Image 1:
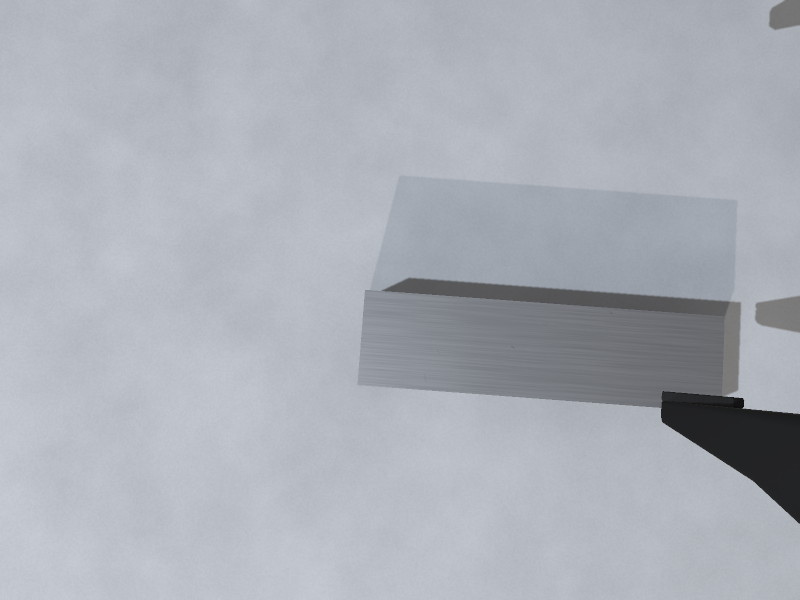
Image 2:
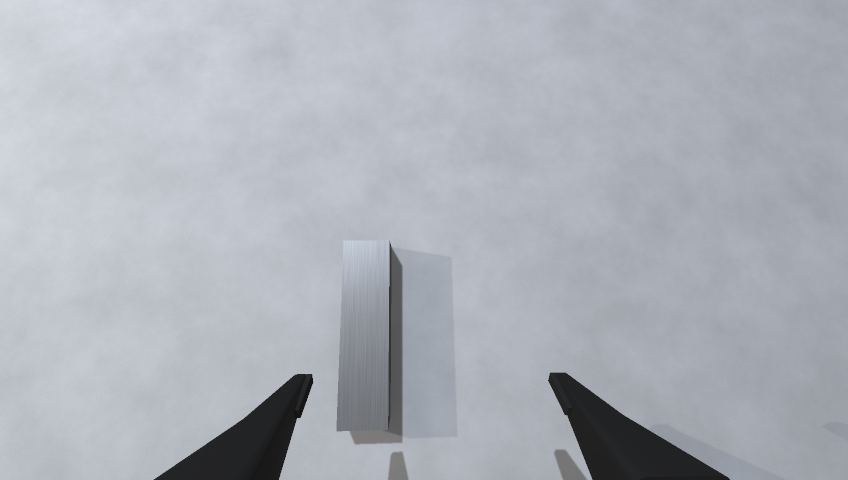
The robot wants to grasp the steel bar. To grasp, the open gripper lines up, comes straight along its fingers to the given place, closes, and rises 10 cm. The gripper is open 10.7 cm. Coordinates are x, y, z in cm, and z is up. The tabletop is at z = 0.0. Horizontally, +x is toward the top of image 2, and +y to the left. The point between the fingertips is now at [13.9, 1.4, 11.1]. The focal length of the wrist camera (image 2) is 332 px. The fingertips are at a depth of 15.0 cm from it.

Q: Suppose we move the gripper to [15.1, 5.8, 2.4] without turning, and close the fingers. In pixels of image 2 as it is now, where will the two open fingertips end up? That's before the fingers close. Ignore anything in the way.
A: [287, 336] and [439, 336]

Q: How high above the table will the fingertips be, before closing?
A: 2.4 cm

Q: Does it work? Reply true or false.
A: true
